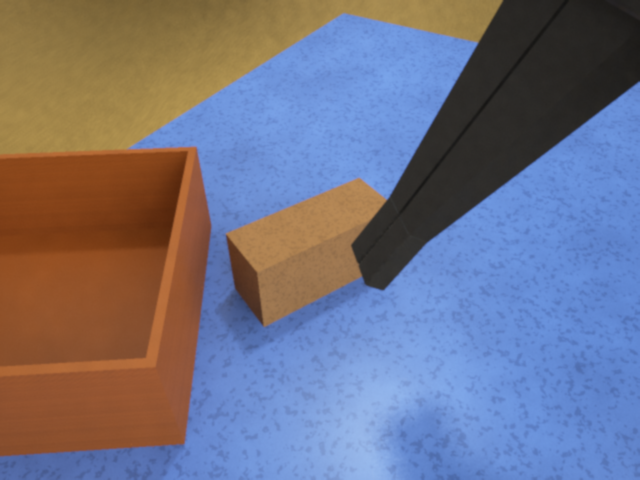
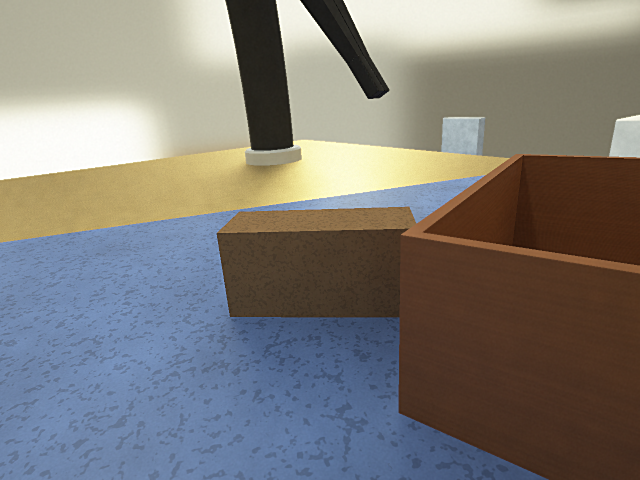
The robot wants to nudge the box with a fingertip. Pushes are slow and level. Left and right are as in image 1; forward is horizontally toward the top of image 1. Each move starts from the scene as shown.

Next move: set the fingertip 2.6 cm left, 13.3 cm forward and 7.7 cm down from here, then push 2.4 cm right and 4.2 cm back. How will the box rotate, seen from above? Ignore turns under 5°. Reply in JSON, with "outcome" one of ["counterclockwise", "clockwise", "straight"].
{"outcome": "clockwise"}

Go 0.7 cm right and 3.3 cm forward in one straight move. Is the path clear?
Yes

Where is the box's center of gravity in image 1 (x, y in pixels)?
(313, 248)

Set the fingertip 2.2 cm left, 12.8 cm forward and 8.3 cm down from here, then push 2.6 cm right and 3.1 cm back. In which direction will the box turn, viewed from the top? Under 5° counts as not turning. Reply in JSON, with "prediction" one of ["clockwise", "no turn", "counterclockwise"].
{"prediction": "clockwise"}

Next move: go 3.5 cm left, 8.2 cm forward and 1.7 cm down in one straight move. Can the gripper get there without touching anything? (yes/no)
yes

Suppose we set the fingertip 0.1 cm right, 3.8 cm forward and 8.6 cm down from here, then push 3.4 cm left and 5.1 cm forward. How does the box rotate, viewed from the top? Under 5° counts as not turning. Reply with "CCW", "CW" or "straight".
CW

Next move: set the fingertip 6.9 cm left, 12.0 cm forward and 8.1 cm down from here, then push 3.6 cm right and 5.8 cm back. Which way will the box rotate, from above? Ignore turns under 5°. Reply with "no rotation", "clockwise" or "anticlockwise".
anticlockwise

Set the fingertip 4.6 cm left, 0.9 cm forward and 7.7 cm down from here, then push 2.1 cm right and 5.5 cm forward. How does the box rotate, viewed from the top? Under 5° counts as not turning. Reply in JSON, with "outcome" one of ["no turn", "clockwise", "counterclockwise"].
{"outcome": "clockwise"}

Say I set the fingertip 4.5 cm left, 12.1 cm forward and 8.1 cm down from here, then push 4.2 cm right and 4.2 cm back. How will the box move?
It slides, and turns clockwise by about 45° (seen from above).
